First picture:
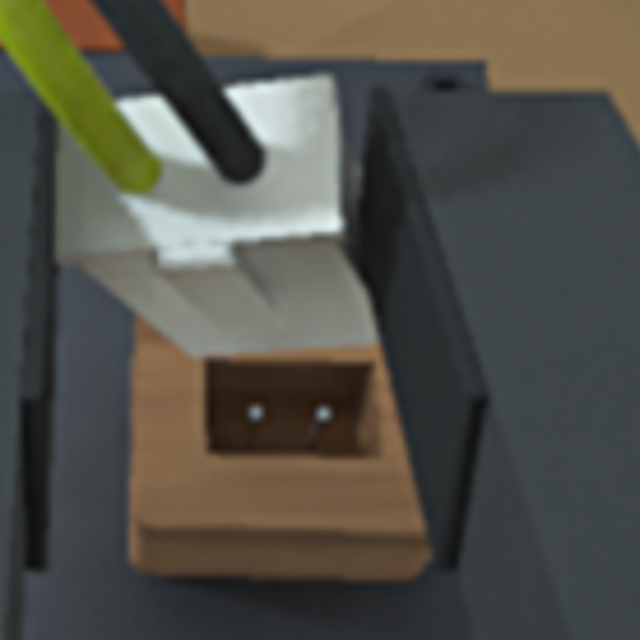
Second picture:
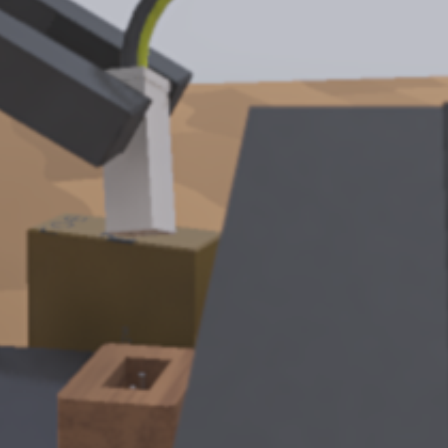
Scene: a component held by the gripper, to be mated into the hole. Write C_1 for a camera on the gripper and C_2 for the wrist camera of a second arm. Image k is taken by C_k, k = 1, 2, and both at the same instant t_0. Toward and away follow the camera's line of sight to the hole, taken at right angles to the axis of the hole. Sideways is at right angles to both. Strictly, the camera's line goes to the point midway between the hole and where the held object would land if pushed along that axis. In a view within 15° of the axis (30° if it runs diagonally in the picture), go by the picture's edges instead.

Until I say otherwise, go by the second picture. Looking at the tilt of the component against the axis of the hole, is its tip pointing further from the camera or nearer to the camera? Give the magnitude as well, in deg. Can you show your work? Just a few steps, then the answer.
If it were straight, the component would be seen about 74° from end-on
It's seen about 94° from end-on
Its tail end leans 94 - 74 = 20° further from the camera, so its tip points nearer to the camera
Final answer: Nearer, 20 deg

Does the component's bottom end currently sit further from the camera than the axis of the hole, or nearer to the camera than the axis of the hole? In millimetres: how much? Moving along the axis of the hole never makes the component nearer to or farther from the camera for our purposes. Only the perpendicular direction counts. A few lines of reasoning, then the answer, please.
The second picture: tip at (141, 233), hole at (137, 373)
The first picture: tip at (290, 293), hole at (292, 407)
Let g be the gap along the axis, d the offset away from the second picture's camera, and s the offset to the right in the second picture
s ≈ 0.7 mm
In the second picture it looks 25.1 mm out along the axis: 0.93 g + 0.36 d = 25.1
In the first picture it looks -2.8 mm across the axis (right is positive): -0.8 d - 0.6 s = -2.8
Solving: g = 25.8 mm, d = 3.0 mm
Final answer: Further, 3.0 mm

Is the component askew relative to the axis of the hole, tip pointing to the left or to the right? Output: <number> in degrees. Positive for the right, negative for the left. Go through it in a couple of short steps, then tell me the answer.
Tip at (141, 233)
20 mm back along its center line: (136, 126)
If it were straight, that would be at (142, 126)
The difference has a component of 6.2 px to the left
At about 5.57 px/mm, that's 6.2 / 5.57 = 1.1 mm
Its tail end leans asin(1.1 / 20) = 3° that way, so its tip points to the right
Final answer: 3

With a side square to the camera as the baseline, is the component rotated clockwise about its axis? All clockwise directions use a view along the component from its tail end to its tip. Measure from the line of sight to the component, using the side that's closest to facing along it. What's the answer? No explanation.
Yes

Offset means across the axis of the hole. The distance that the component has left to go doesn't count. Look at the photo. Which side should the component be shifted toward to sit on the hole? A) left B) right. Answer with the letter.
A

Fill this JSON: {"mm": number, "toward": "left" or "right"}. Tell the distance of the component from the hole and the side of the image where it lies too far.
{"mm": 0.7, "toward": "right"}
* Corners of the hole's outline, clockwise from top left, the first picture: (204, 357), (375, 361), (383, 459), (205, 455)
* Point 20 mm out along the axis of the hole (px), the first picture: (321, 322)
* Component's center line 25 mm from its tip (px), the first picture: (208, 190)
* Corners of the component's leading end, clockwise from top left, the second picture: (106, 233), (152, 229), (175, 233), (131, 237)
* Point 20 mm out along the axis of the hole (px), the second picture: (137, 268)
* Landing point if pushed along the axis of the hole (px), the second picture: (141, 366)
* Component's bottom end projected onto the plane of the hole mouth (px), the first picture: (257, 408)
